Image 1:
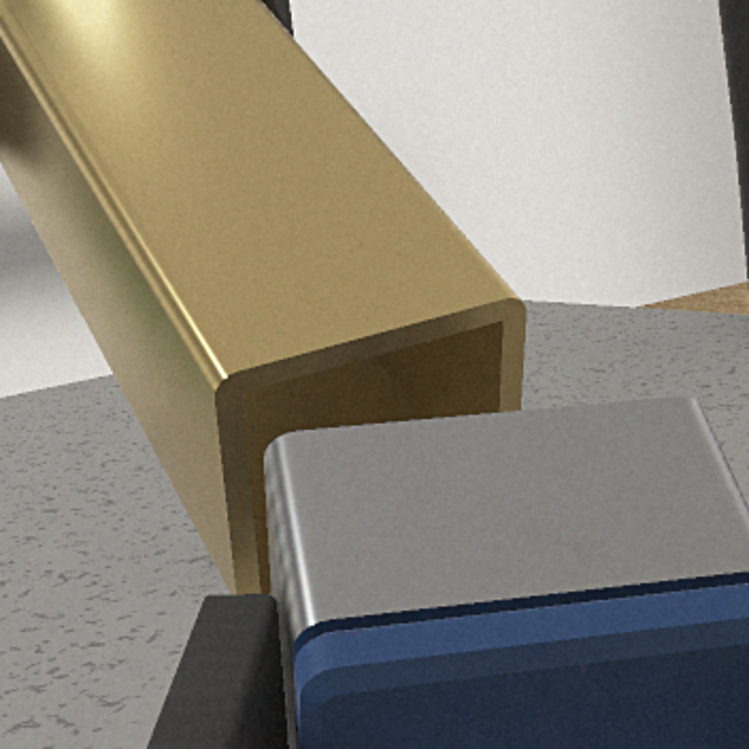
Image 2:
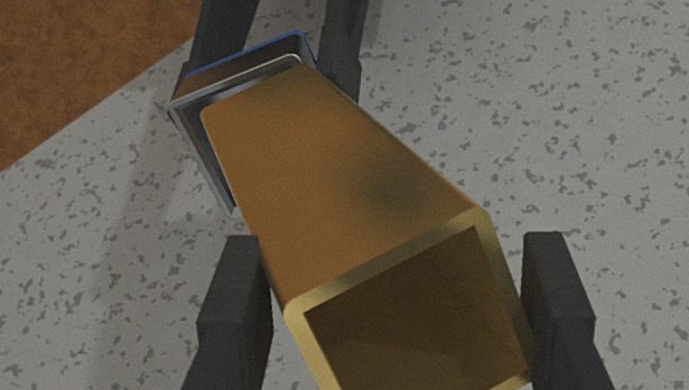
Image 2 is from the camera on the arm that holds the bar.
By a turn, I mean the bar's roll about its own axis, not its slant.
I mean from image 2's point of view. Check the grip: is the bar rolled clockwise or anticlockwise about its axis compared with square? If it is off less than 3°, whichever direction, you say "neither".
Anticlockwise

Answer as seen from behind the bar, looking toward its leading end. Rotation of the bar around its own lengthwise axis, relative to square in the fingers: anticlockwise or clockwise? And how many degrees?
Anticlockwise, 21°

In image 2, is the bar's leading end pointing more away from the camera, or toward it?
Away

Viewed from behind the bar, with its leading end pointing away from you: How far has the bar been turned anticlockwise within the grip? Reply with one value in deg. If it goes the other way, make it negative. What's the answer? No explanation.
21

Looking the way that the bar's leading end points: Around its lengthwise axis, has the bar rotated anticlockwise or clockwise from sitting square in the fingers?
Anticlockwise
